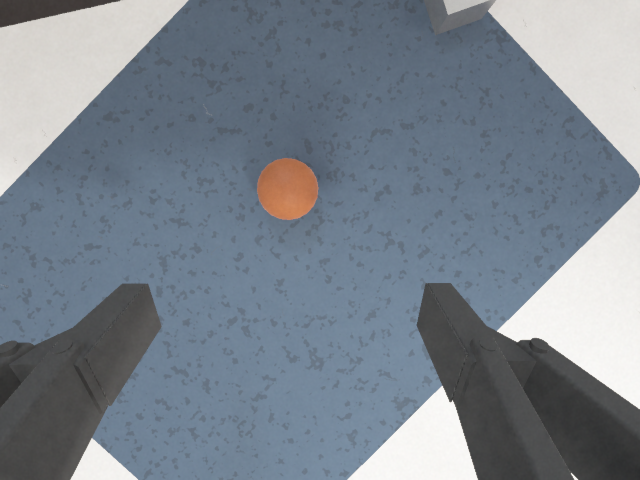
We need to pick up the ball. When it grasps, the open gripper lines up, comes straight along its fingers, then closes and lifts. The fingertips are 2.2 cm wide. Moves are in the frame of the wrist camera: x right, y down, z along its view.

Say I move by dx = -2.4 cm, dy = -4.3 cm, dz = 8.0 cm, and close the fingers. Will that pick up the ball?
No

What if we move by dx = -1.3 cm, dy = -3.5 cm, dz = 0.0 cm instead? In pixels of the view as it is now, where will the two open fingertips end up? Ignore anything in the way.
[123, 219] and [389, 220]

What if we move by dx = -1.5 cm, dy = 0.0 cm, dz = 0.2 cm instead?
[120, 304] and [381, 303]
